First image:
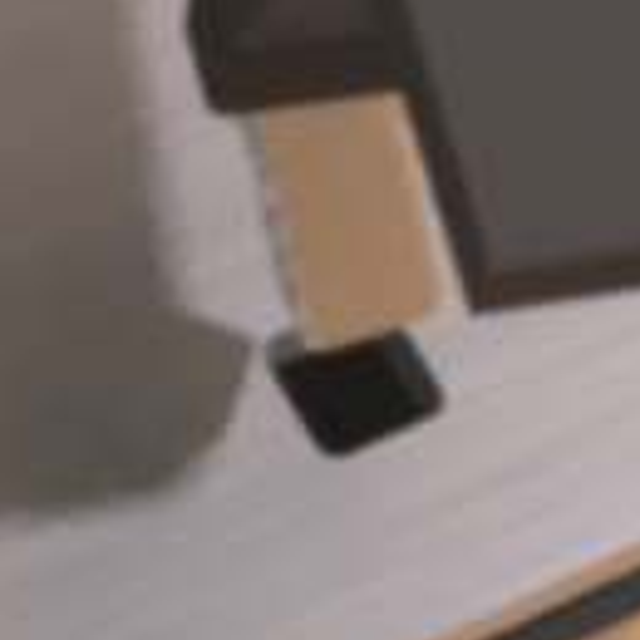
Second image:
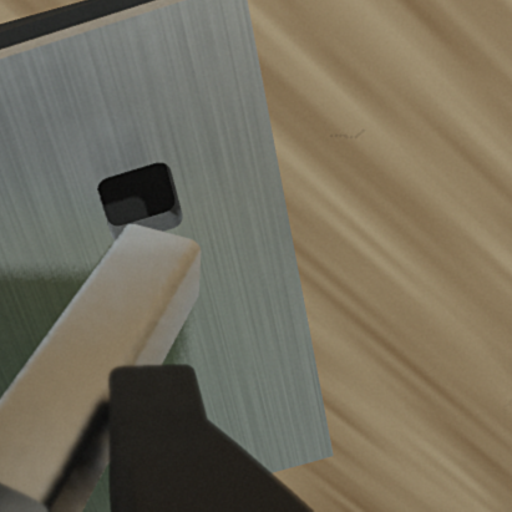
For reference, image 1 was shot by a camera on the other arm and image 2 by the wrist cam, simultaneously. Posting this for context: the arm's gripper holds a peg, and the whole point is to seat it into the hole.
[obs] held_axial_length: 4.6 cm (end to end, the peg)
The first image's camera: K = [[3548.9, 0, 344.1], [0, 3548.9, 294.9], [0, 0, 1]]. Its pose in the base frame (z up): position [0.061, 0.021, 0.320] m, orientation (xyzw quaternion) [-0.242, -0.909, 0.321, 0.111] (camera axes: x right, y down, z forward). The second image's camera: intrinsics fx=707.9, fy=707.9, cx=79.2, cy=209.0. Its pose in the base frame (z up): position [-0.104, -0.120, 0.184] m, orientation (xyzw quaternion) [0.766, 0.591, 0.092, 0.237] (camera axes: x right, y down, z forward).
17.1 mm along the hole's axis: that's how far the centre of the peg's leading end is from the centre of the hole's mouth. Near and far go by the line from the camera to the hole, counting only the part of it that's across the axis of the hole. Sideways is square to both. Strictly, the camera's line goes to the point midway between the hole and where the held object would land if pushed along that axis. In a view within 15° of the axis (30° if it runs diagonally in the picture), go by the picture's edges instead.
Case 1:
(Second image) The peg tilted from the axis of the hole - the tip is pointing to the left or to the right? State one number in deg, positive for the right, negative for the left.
35
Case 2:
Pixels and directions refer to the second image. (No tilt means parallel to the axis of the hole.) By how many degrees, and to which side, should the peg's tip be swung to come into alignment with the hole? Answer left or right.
35 degrees, left
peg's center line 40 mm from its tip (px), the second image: (30, 470)
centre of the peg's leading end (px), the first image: (360, 296)
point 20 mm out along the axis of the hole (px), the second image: (160, 258)
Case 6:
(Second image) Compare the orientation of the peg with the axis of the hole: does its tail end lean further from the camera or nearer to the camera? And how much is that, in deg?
further, 1°
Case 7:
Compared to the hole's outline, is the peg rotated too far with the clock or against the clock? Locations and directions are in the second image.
with
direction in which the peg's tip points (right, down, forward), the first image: [0.20, 0.82, 0.54]
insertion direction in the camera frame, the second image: [-0.07, -0.42, 0.91]
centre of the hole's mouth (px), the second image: (140, 203)
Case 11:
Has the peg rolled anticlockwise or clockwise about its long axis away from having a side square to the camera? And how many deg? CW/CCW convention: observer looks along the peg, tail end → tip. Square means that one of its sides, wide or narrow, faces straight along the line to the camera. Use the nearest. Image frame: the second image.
anticlockwise, 23°
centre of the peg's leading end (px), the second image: (161, 262)
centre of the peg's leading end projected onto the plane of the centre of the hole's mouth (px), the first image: (329, 387)
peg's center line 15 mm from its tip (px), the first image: (325, 146)
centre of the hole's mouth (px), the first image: (354, 376)
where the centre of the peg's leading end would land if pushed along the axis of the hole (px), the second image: (144, 216)
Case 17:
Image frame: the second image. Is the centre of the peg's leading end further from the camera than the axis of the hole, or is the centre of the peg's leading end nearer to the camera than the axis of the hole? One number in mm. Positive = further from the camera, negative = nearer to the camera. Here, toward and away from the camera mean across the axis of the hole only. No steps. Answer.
3
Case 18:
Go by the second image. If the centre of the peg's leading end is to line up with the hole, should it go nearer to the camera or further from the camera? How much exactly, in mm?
nearer, 3 mm
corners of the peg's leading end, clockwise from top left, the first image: (274, 281), (413, 239), (450, 311), (306, 355)
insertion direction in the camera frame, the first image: [-0.16, 0.47, 0.87]
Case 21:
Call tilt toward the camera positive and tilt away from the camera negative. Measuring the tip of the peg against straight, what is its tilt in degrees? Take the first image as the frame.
+23°
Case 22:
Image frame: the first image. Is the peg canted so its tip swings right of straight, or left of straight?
Right
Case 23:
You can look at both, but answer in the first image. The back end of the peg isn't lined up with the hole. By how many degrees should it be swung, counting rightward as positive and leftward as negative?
+27°
